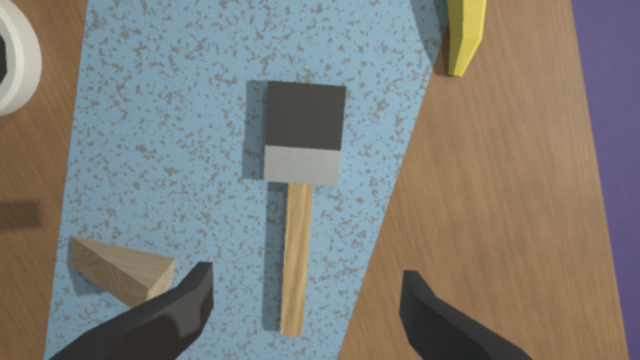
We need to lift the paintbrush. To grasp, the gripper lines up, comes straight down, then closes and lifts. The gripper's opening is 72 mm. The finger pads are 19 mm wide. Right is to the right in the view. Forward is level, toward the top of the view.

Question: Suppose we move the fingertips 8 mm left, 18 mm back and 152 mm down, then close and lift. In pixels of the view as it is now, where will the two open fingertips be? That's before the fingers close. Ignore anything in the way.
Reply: (255, 206) and (349, 210)

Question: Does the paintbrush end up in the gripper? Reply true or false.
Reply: true

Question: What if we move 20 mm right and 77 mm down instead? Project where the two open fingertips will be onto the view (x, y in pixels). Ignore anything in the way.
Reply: (282, 217) and (408, 222)

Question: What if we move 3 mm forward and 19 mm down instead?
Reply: (224, 255) and (392, 262)

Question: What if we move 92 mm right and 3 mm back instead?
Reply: (452, 289) and (636, 297)

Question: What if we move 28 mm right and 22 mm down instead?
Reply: (289, 258) and (453, 265)
